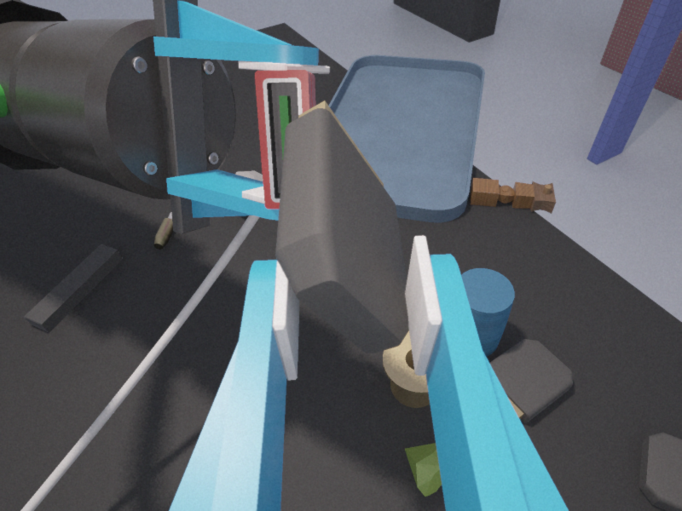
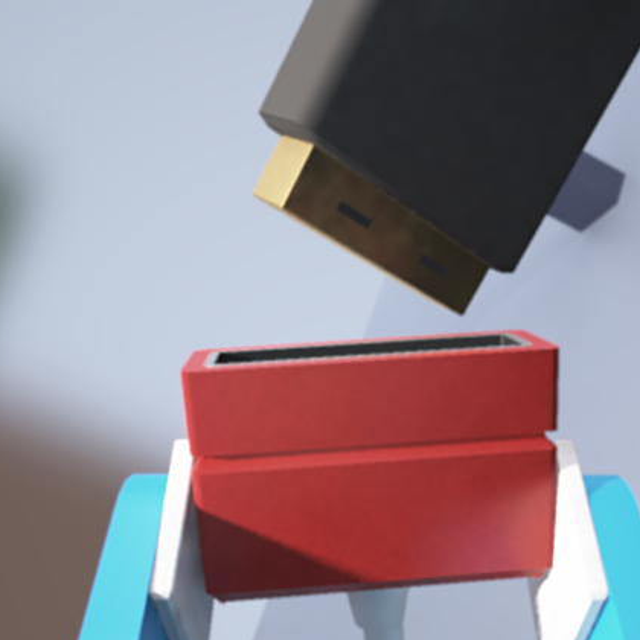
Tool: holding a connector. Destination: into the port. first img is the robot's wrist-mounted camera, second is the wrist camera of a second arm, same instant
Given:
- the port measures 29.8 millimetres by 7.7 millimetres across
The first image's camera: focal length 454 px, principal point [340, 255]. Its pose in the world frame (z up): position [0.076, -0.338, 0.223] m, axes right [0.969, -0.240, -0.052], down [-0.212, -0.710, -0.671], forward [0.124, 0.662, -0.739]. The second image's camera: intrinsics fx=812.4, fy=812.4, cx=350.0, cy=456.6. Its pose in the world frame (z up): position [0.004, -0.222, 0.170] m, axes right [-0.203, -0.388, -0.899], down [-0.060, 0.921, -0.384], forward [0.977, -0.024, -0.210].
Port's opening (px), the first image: [285, 142]
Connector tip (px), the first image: [344, 151]
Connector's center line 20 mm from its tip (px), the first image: [347, 209]
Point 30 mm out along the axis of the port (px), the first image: [264, 157]
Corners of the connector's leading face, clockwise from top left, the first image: [298, 114], [324, 100], [383, 183], [360, 194]
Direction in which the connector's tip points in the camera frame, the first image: [-0.03, -0.78, 0.63]
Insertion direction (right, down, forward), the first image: [0.02, -0.33, 0.94]
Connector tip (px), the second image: [364, 260]
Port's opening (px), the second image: [366, 349]
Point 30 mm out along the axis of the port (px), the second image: [350, 15]
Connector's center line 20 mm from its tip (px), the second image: [450, 98]
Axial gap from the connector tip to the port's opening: 7.8 mm
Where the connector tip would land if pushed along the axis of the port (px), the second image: [367, 328]
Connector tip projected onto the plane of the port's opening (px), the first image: [344, 148]
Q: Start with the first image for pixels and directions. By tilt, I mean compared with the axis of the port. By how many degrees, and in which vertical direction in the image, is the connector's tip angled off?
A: 32° up
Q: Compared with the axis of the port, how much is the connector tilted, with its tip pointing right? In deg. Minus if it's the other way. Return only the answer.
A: -3
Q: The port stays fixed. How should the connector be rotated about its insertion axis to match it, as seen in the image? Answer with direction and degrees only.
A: clockwise 30 degrees
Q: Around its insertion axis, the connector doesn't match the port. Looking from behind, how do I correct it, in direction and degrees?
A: Clockwise by 30°
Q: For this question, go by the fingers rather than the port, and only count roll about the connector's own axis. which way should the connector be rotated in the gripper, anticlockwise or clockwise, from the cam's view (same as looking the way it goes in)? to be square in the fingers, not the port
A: clockwise
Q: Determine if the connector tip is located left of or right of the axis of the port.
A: Right
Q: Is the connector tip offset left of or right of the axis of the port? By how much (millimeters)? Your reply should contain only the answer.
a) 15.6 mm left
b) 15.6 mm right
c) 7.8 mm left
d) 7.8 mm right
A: b
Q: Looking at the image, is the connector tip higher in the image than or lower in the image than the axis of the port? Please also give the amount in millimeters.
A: 1.4 mm lower
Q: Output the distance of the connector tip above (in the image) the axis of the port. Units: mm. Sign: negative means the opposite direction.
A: -1.4
